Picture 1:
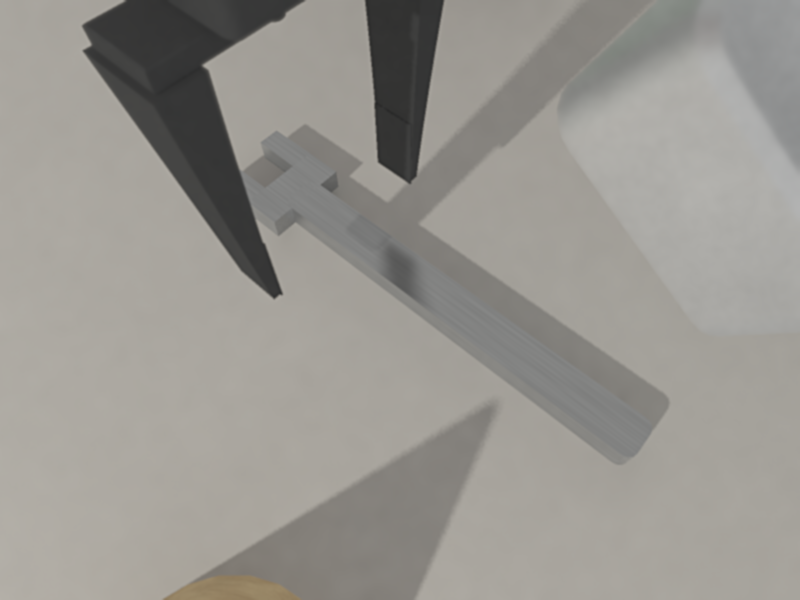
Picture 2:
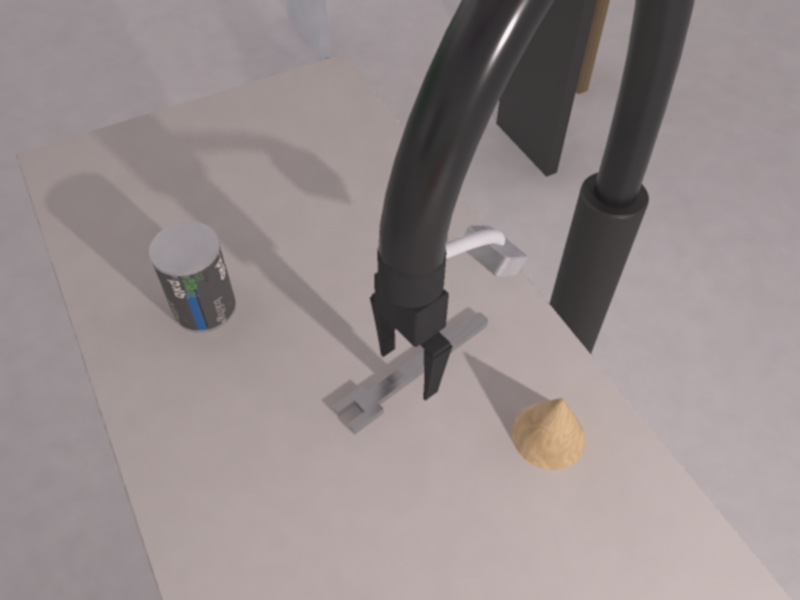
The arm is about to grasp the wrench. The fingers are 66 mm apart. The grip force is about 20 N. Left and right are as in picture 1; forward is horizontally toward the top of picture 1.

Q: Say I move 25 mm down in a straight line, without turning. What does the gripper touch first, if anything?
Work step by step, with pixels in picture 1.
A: Path of the gripper's tip: [333, 224] to [340, 261]
Height above the table: 38 mm to 13 mm
Nothing is in the way.
Answer: Nothing
